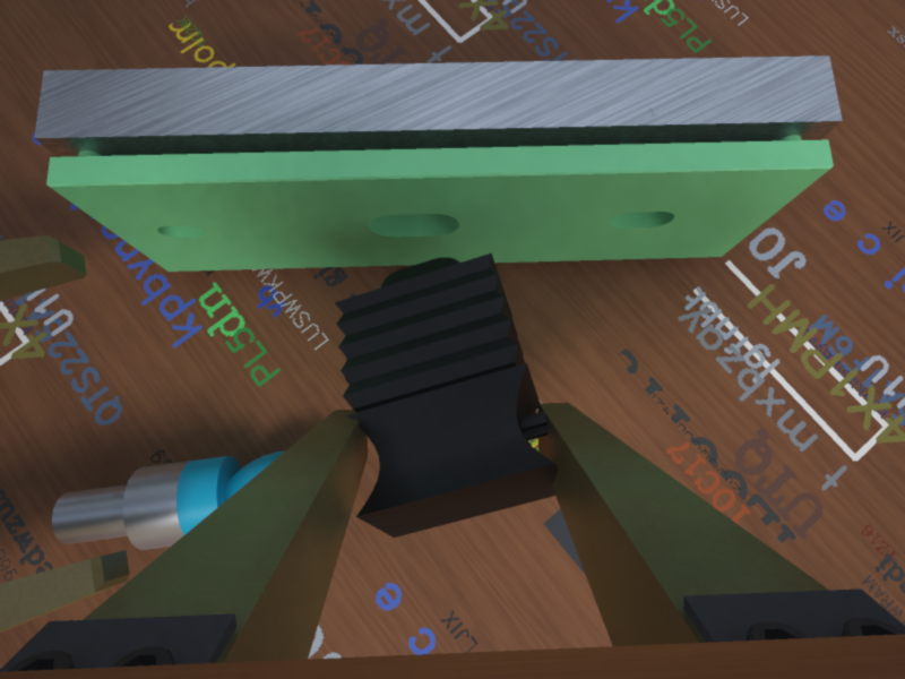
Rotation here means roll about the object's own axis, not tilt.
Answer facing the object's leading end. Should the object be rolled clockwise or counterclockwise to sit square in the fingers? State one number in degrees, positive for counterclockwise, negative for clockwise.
14.7
